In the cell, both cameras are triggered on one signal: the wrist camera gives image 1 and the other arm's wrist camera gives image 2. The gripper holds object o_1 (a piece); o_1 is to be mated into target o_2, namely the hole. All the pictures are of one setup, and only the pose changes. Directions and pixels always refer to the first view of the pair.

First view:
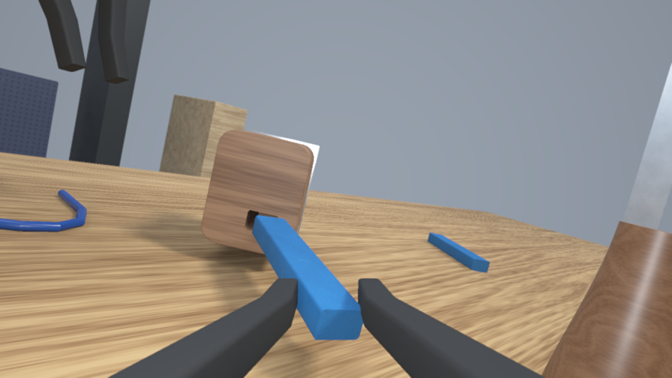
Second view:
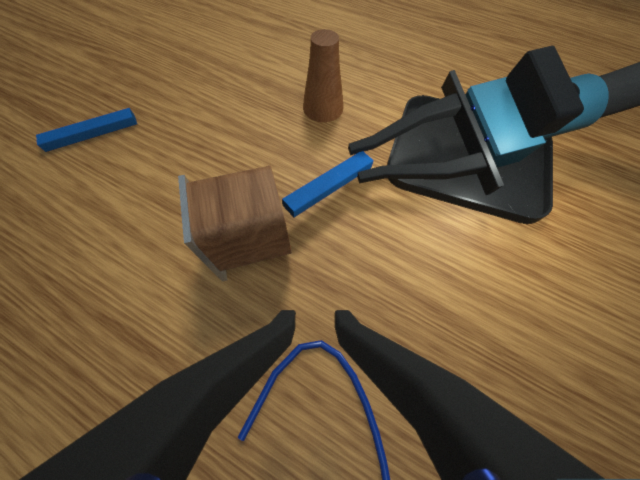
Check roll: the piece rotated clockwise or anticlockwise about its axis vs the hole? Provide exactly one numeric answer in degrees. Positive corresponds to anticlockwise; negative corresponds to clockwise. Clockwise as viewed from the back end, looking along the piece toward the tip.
-1

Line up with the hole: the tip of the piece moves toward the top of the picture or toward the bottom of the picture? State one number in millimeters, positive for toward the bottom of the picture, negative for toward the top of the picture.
-1

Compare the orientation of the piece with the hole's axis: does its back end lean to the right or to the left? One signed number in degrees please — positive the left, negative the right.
-22

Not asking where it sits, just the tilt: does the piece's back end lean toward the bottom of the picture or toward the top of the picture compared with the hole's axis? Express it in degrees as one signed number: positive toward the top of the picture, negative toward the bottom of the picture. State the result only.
-9

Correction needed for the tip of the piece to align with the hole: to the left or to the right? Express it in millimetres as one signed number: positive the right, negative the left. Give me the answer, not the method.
-5
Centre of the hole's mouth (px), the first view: (261, 222)
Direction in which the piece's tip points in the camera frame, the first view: [-0.40, -0.25, 0.88]

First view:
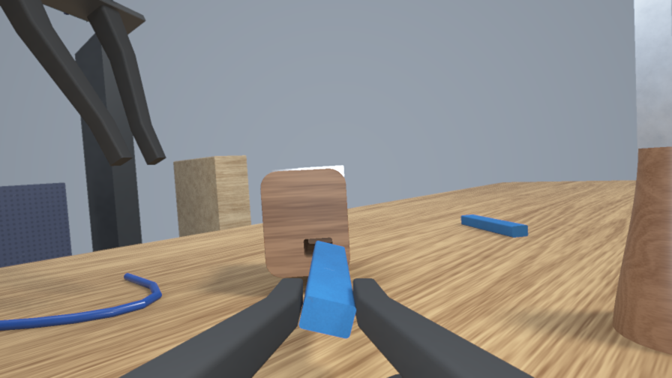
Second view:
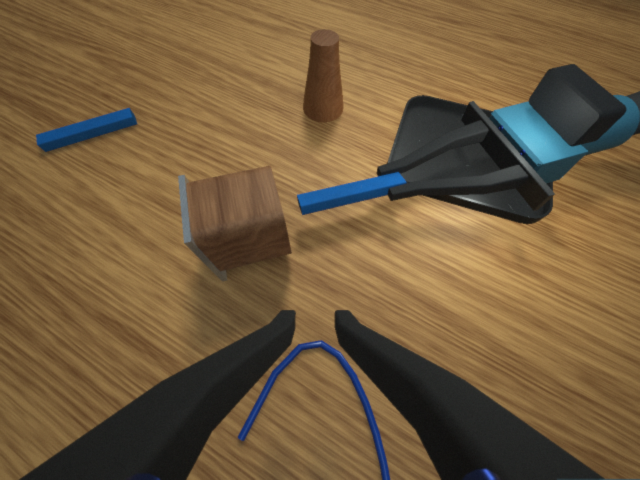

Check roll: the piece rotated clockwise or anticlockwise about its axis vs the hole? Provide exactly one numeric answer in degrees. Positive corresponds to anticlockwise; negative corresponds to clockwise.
-17

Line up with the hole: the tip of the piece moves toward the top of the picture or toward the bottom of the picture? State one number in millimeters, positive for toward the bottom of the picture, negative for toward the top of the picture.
0

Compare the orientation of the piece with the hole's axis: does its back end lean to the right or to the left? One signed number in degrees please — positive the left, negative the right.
0

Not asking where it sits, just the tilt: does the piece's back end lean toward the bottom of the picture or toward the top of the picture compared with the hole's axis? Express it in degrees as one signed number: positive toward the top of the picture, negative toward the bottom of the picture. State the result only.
0

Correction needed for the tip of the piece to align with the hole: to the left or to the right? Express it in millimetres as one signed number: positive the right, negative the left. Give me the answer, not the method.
-6
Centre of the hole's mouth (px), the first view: (318, 247)
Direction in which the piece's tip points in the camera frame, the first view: [-0.02, -0.05, 1.00]

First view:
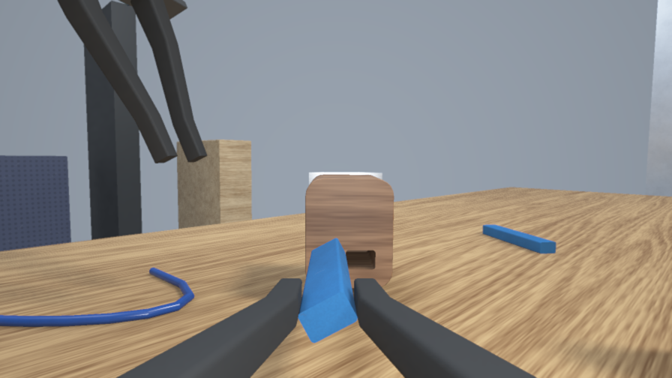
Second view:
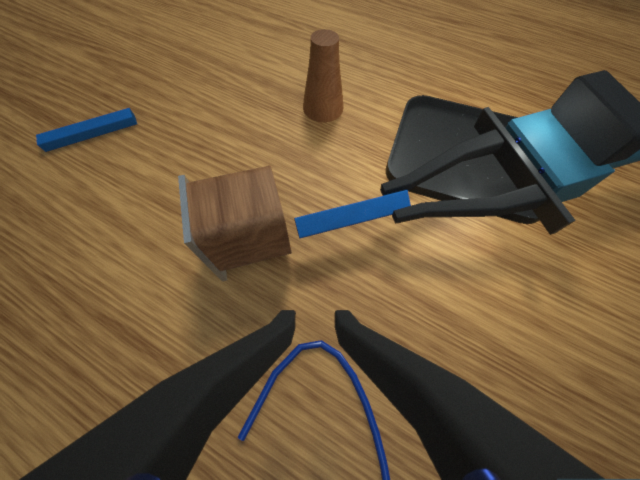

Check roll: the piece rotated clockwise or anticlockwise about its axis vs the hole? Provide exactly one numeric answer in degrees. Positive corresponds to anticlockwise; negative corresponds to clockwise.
28

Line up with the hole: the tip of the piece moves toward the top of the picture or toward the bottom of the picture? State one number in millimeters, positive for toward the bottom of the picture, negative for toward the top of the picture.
7

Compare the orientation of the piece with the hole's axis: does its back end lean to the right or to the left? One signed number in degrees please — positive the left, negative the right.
0

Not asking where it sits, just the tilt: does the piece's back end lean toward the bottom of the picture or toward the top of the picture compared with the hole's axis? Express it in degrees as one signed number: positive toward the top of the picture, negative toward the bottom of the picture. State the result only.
1

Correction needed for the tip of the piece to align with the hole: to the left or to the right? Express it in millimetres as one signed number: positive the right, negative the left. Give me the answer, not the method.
20
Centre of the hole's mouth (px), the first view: (360, 259)
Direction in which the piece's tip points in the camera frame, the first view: [-0.02, -0.05, 1.00]

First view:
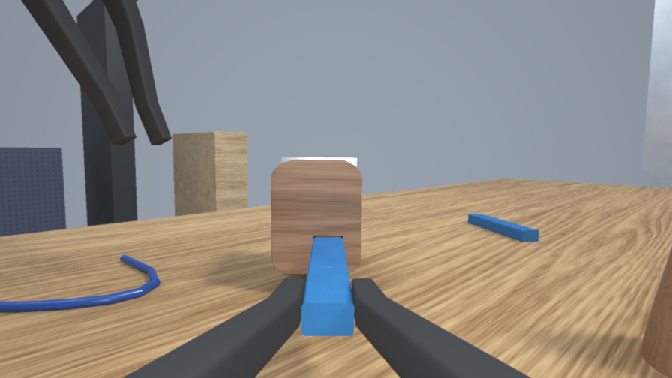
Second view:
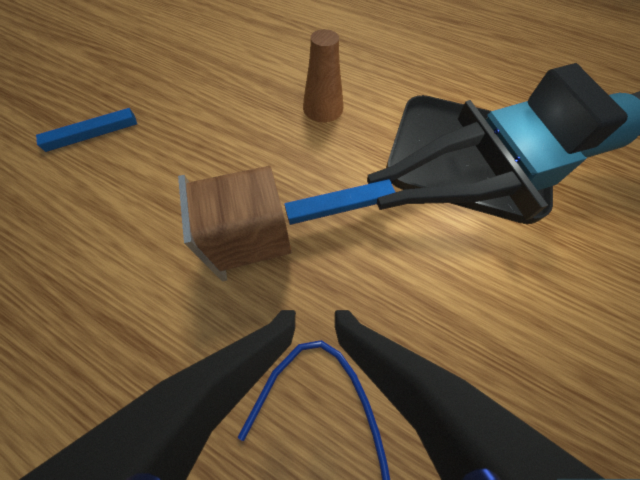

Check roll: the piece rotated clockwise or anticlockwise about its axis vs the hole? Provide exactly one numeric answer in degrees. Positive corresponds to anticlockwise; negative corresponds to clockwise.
0

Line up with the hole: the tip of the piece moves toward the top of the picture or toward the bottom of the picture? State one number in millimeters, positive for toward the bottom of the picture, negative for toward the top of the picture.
0

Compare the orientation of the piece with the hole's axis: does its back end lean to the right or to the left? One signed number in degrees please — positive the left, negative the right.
0

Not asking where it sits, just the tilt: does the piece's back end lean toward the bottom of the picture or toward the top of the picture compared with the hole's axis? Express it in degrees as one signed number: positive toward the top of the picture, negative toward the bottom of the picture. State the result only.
0

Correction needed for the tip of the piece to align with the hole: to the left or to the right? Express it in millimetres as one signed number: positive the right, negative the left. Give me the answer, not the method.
0
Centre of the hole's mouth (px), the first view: (328, 245)
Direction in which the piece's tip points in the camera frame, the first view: [-0.02, -0.09, 1.00]

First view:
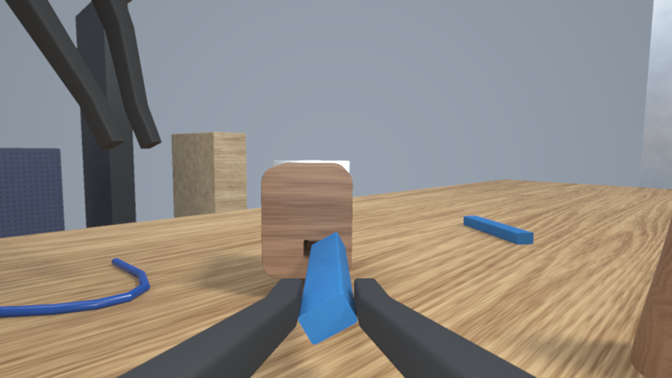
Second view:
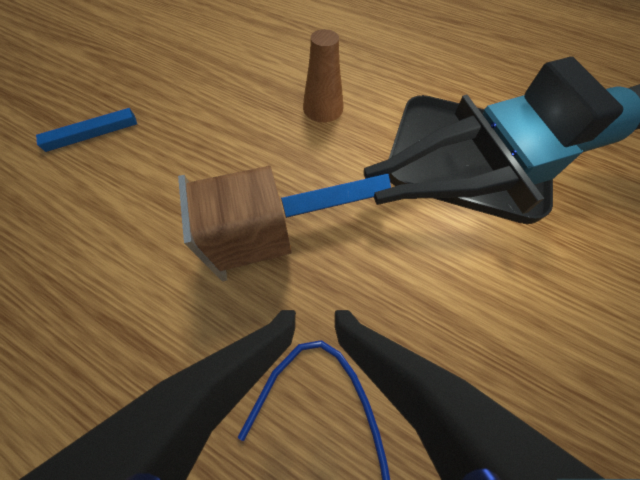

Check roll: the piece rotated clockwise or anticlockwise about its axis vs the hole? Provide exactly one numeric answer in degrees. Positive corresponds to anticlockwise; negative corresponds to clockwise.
29

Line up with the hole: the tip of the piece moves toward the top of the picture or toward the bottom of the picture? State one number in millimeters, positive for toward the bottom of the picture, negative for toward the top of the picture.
2

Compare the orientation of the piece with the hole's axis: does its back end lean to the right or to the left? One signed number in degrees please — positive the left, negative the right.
0

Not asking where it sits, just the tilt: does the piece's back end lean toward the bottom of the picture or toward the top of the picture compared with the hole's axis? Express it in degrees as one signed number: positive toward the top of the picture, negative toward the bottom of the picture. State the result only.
0

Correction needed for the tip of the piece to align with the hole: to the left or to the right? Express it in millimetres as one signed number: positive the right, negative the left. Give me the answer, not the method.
-6
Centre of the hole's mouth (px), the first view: (318, 249)
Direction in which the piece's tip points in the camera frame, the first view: [-0.02, -0.09, 1.00]
